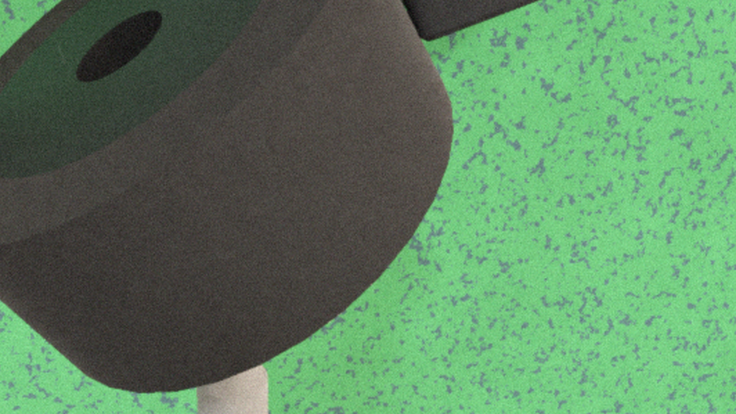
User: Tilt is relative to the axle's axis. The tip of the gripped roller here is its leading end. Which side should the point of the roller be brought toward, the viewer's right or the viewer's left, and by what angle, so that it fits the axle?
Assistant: The viewer's left, 30.5°
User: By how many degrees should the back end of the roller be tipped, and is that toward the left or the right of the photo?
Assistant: 30.5°, toward the right.
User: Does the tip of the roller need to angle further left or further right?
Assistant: Further left
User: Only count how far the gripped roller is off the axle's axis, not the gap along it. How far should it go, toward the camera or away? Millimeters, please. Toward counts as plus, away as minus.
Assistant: +2.0 mm
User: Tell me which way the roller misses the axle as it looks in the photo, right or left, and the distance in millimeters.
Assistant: Right, 1.1 millimeters
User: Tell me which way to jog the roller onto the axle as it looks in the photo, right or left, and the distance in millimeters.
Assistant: Left, 1.1 millimeters
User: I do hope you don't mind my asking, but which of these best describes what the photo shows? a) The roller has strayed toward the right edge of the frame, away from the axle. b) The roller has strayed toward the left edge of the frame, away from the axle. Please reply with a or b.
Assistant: a
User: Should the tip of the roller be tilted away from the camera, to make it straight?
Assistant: No
